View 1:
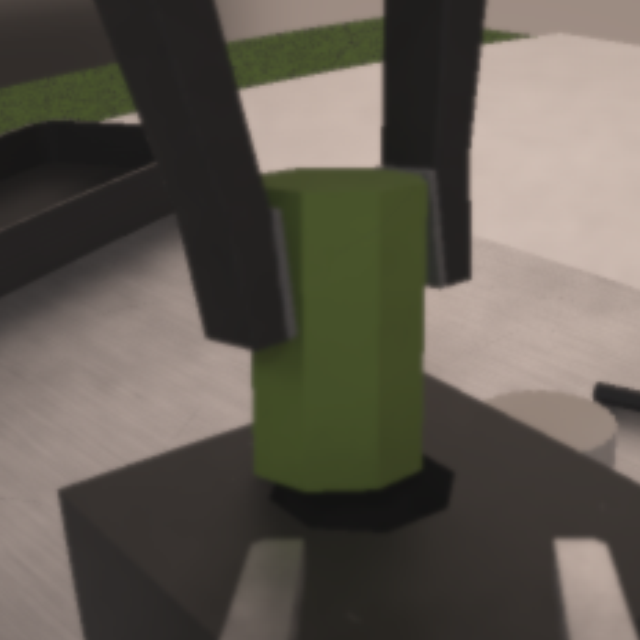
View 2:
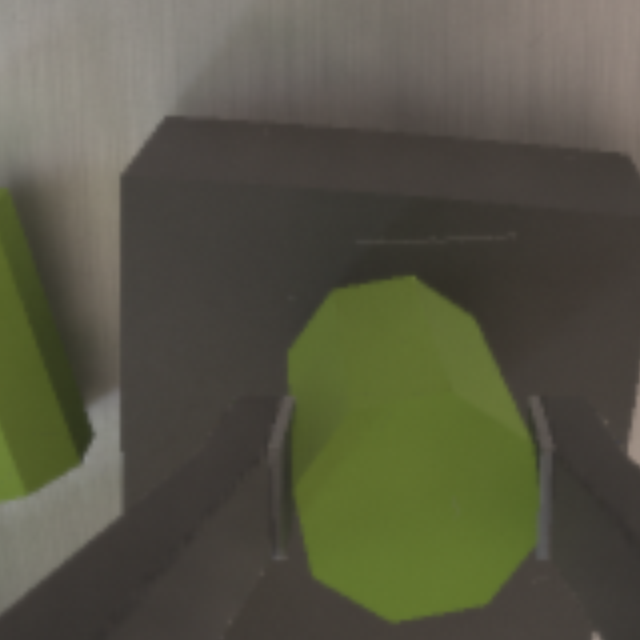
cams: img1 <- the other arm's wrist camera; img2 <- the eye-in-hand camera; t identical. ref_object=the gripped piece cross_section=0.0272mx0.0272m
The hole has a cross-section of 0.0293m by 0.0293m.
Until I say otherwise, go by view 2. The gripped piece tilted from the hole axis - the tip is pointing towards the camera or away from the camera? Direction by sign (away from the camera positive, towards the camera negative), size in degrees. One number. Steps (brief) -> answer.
Tip at (387, 371)
30 mm back along its center line: (407, 452)
If it were straight, that would be at (382, 469)
The difference has a component of 17.4 px towards the camera
At about 7.09 px/mm, that's 17.4 / 7.09 = 2.5 mm
Its rear end leans asin(2.5 / 30) = 5° that way, so its tip points away from the camera
=> 5
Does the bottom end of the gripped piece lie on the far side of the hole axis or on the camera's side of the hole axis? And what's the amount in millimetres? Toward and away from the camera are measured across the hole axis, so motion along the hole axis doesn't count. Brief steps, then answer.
View 2: tip at (387, 371), hole at (392, 400)
View 1: tip at (336, 459), hole at (363, 485)
Let g be the gap along the axis, d the offset away from view 2's camera, and s the offset to the right in view 2
s ≈ -0.9 mm
In view 2 it looks -4.2 mm out along the axis: 0.43 g + 0.9 d = -4.2
In view 1 it looks 4.4 mm out along the axis: 0.87 g - 0.39 d + 0.3 s = 4.4
Solving: g = 2.7 mm, d = -6.0 mm
=> camera's side, 6.0 mm
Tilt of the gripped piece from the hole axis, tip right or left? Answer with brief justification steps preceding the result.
Tip at (387, 371)
30 mm back along its center line: (407, 452)
If it were straight, that would be at (382, 469)
The difference has a component of 23.5 px right
At about 8.03 px/mm, that's 23.5 / 8.03 = 2.9 mm
Its rear end leans asin(2.9 / 30) = 6° that way, so its tip points left
=> left
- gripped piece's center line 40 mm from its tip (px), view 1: (335, 222)
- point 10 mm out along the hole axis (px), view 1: (361, 430)
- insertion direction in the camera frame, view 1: [0.00, 0.85, 0.53]
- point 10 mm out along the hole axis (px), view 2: (391, 430)
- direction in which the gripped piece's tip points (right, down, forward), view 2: [-0.11, -0.36, 0.93]
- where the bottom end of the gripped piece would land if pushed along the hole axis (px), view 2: (387, 363)
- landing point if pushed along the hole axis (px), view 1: (336, 474)
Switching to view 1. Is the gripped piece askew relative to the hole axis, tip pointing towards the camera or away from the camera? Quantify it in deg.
towards, 7 degrees
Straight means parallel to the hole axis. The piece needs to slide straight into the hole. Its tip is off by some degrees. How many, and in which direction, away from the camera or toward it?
7 degrees, toward the camera.
